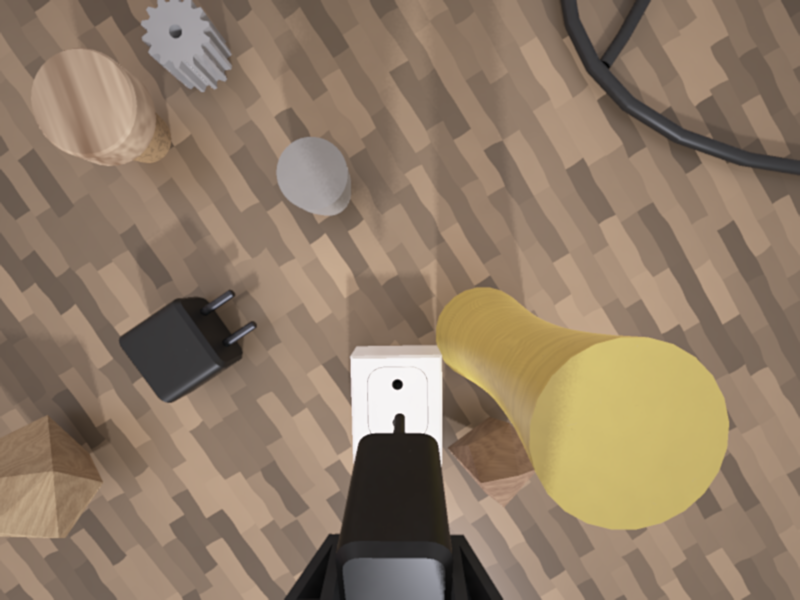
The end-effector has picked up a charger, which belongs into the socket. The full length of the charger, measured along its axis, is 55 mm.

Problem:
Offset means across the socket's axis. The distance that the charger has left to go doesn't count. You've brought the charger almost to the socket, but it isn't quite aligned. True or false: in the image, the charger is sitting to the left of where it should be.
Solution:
False
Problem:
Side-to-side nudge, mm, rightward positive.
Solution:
-1 mm
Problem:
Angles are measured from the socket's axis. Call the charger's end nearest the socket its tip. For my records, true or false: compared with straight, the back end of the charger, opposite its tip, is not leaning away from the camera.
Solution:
False
